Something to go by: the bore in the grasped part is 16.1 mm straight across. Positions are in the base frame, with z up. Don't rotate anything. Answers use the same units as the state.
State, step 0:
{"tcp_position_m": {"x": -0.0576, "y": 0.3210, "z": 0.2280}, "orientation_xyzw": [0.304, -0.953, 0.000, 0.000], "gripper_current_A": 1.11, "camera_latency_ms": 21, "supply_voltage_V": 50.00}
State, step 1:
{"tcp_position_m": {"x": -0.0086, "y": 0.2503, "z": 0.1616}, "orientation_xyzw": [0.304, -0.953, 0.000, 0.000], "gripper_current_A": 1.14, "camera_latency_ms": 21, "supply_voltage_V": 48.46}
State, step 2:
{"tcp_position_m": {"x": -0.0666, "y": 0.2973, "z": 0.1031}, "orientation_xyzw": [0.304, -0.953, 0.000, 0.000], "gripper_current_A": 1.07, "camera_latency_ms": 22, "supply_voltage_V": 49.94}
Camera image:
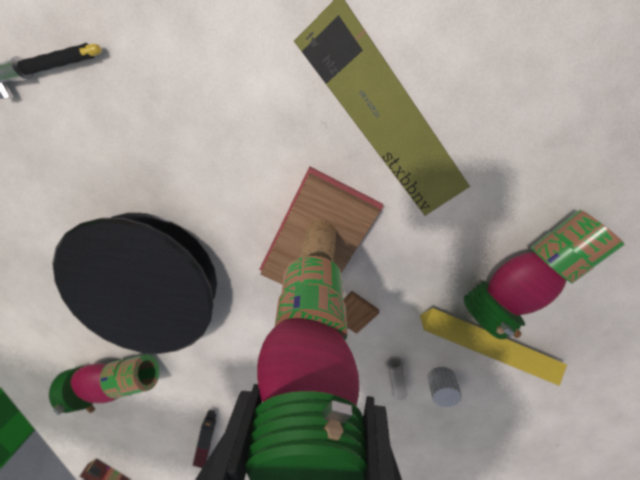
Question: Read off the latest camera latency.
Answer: 22 ms

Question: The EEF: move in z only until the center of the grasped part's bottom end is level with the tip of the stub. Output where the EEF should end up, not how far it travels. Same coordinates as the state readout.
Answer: {"x": -0.0666, "y": 0.2973, "z": 0.0927}

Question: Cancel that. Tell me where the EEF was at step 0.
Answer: {"x": -0.0576, "y": 0.3210, "z": 0.2280}
